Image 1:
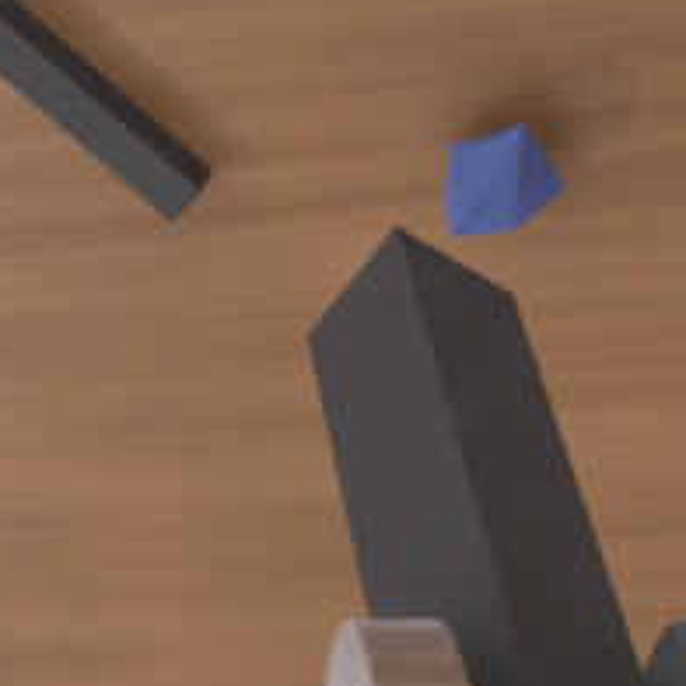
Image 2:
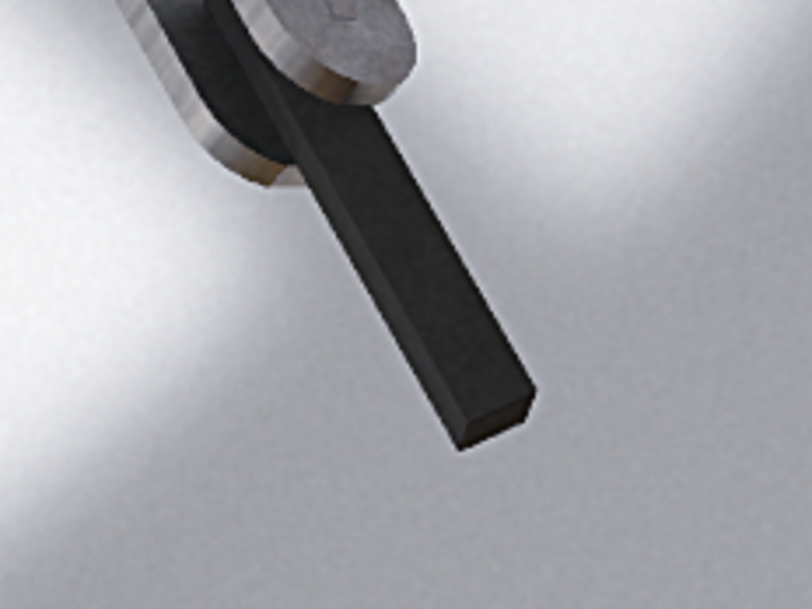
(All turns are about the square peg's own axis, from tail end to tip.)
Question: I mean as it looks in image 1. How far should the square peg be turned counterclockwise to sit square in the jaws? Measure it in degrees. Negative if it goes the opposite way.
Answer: 32
